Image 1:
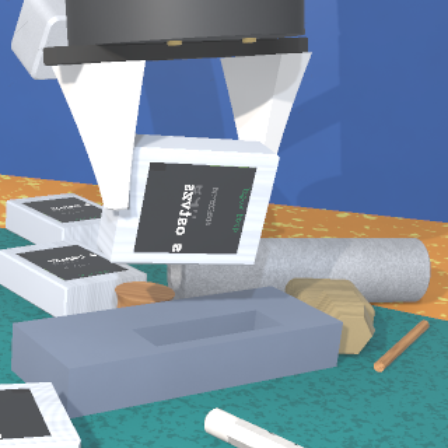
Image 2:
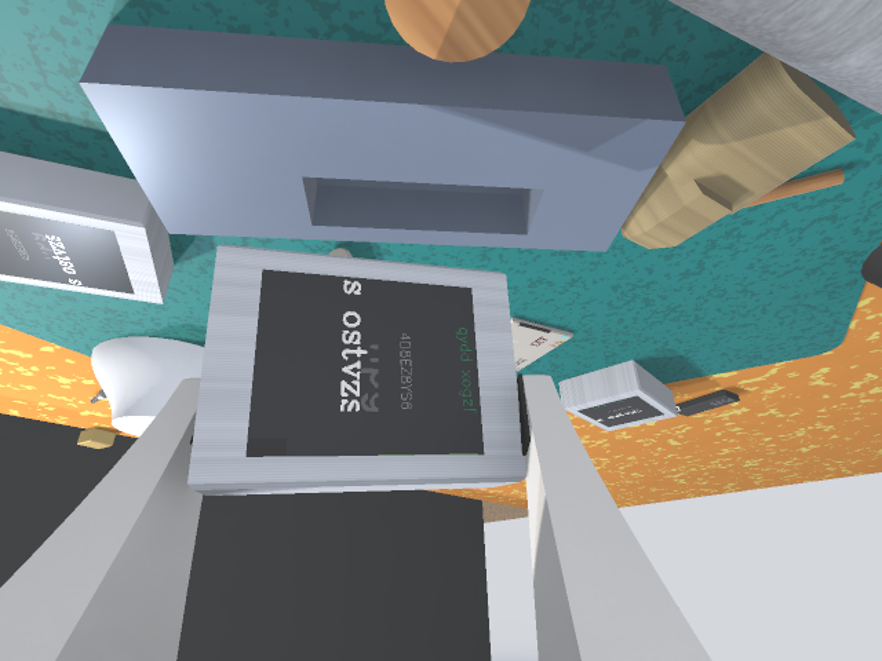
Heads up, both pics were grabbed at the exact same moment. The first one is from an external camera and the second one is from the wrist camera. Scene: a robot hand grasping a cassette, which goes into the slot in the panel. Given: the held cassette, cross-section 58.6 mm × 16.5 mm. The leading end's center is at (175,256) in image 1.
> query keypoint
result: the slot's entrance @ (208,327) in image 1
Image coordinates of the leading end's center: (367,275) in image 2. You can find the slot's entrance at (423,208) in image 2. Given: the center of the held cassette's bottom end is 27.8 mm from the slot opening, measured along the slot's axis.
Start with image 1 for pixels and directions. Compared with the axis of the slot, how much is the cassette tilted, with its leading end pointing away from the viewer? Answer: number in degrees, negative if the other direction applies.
5
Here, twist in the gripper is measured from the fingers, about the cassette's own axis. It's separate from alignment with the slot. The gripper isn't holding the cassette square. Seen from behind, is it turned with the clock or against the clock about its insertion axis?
It's turned with the clock.
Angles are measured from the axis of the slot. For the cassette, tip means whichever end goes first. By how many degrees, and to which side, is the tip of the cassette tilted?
6° to the left
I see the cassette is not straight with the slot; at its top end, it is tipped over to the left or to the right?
It is tipped to the right.
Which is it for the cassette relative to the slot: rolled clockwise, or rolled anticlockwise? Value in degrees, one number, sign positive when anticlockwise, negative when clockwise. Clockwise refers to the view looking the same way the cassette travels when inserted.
-11
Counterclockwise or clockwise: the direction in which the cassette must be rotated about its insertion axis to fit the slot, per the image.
counterclockwise
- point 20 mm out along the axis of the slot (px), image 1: (213,278)
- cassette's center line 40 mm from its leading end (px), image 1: (195,156)
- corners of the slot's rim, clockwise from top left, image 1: (131,329), (256,310), (283,325), (156,346)
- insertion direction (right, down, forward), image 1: [-0.06, 0.93, 0.35]
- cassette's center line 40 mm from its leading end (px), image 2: (365,462)
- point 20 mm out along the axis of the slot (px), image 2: (423,270)
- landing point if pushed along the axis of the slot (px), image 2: (372,181)
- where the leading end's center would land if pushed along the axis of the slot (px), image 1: (169,324)
